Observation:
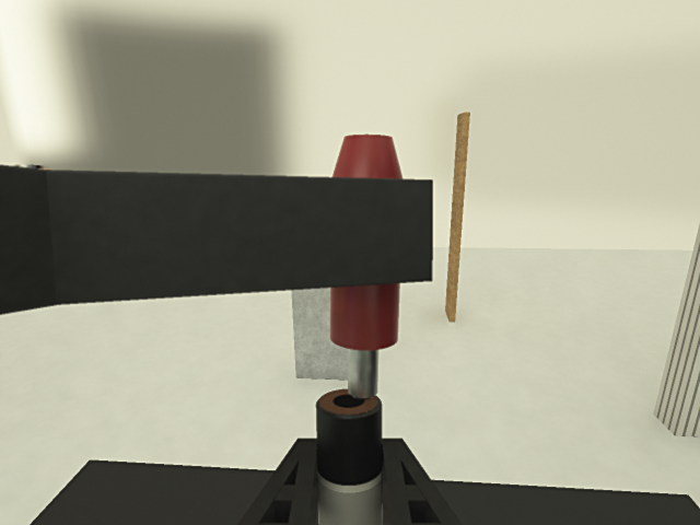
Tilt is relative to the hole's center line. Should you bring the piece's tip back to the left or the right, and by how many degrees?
The right, 2°

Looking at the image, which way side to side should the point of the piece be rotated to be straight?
Right

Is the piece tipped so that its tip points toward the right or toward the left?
Its tip points toward the left.

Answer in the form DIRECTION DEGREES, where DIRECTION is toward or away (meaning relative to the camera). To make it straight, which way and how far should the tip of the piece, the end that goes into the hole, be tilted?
toward 5

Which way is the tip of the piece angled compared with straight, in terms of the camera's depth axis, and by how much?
Away from the camera, 5°

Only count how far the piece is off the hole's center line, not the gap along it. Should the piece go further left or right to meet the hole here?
left

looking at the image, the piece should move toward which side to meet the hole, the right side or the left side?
the left side

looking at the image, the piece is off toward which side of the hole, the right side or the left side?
the right side

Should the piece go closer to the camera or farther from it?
Closer

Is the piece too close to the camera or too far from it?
Too far
